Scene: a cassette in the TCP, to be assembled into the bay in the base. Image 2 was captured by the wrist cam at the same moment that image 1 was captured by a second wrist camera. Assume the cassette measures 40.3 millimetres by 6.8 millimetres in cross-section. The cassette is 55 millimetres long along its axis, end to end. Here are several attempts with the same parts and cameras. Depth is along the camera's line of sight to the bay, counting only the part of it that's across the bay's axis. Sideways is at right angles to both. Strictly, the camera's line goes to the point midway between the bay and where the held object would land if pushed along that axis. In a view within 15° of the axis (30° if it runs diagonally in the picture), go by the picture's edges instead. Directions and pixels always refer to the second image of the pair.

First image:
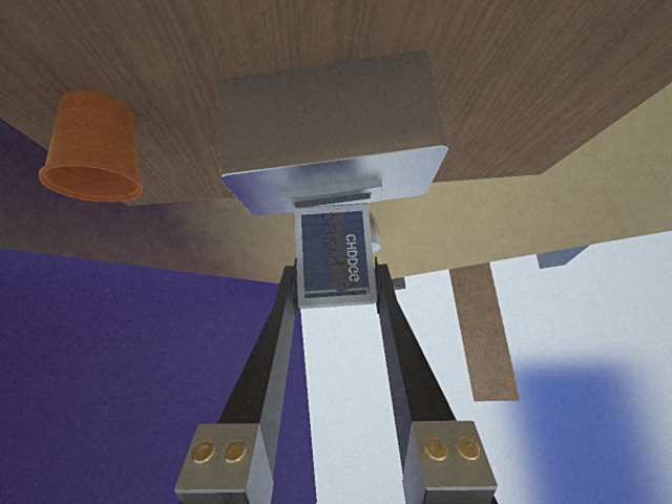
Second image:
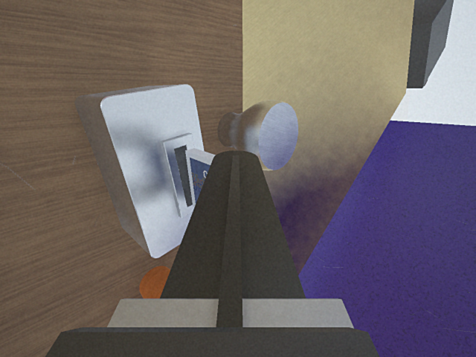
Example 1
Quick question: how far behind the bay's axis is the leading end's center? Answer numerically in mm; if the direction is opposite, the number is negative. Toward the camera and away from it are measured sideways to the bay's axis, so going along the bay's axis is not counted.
2.6

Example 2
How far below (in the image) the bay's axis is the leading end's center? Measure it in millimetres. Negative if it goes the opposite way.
-1.2

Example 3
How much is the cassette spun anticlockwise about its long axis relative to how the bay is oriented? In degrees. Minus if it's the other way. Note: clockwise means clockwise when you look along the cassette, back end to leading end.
-3

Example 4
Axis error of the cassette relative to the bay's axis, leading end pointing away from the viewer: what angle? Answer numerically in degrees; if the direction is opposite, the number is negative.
-2
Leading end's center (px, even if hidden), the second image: (192, 177)

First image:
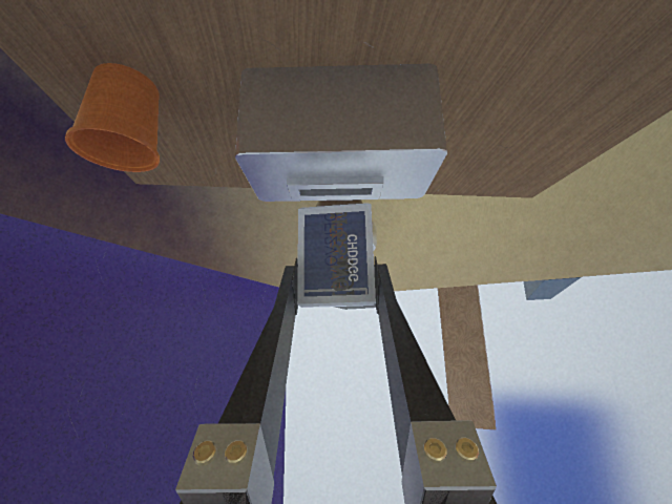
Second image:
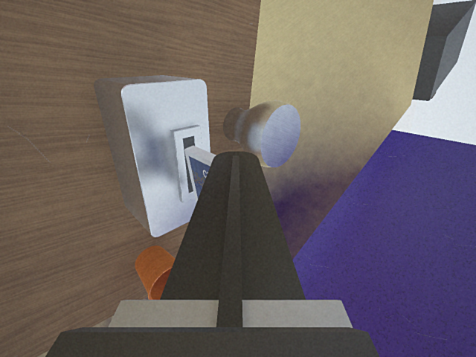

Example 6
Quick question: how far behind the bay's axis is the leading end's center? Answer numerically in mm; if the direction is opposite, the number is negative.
-4.4

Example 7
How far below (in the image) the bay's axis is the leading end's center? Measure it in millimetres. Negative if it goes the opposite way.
4.4

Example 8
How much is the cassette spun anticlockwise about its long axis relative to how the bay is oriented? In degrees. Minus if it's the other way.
6

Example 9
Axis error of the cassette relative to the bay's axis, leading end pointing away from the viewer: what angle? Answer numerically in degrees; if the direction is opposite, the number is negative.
0
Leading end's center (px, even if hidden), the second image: (193, 174)
